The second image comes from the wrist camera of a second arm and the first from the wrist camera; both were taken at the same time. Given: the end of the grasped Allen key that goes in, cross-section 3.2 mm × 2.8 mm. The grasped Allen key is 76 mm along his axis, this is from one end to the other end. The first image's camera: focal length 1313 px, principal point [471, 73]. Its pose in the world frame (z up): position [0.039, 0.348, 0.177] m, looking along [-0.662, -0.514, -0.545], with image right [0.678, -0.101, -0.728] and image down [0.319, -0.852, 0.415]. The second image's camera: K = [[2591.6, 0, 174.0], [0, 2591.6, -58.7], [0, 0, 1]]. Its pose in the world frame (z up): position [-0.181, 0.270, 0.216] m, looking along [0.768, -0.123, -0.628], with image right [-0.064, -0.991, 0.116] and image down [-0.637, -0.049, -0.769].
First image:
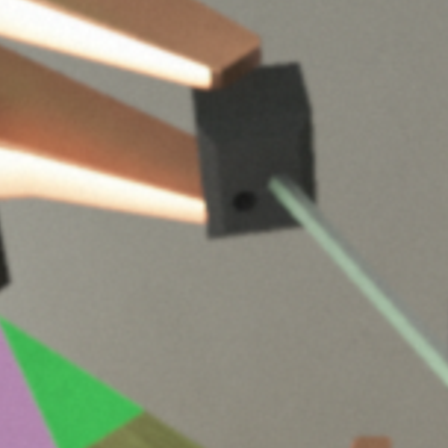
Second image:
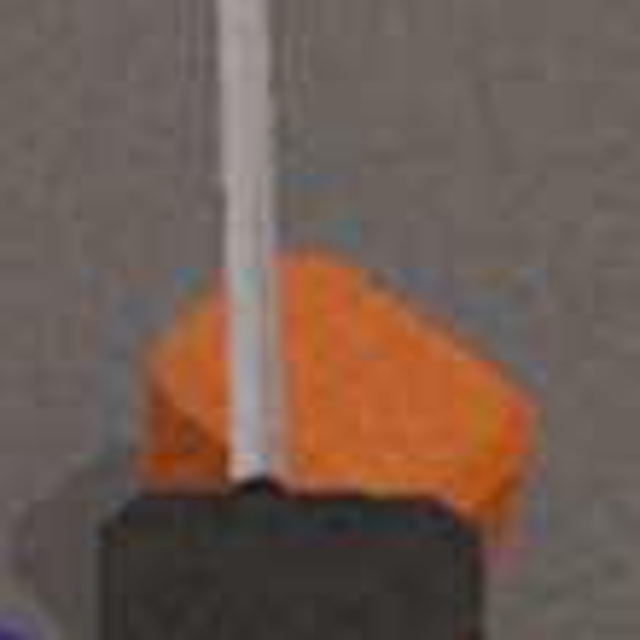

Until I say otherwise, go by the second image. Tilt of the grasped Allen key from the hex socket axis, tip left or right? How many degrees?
Right, 1°

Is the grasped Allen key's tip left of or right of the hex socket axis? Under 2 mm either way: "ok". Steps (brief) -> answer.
Tip at [259, 489], hex socket at [328, 500]
Gap along the axis ≈ 1.4 mm
Pushed straight in, it lands at [259, 514]
Its miss has a component of 69.0 px left
Scale that way ≈ 18.76 px/mm
Offset = 69.0 / 18.76 = 3.7 mm
So: Left

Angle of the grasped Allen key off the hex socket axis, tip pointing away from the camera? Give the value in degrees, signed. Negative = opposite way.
-19

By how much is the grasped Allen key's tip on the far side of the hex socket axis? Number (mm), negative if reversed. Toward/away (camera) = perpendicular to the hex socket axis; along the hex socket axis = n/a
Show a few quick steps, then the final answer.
The second image: tip at [259, 489], hex socket at [328, 500]
The first image: tip at [278, 182], hex socket at [245, 201]
Let g be the gap along the axis, d the offset away from the second image's camera, and s the offset to the right in the second image
s ≈ -3.7 mm
In the second image it looks 0.6 mm out along the axis: 0.99 g - 0.16 d = 0.6
In the first image it looks 4.9 mm across the axis (right is positive): 0.99 d - 0.12 s = 4.9
Solving: g = 1.3 mm, d = 4.5 mm
So: +4.5

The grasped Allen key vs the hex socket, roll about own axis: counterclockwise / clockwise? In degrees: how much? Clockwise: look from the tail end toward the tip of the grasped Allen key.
Unclear from this view: probably between 11° clockwise and 18° counterclockwise. I'd look again from closer, or from another side.
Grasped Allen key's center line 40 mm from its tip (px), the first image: [432, 349]
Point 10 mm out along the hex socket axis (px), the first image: [252, 244]
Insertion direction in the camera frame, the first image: [-0.24, -0.48, 0.84]
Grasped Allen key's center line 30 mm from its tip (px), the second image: [243, 54]
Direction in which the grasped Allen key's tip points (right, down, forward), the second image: [0.01, 0.76, -0.65]
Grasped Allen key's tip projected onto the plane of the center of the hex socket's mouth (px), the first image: [277, 176]
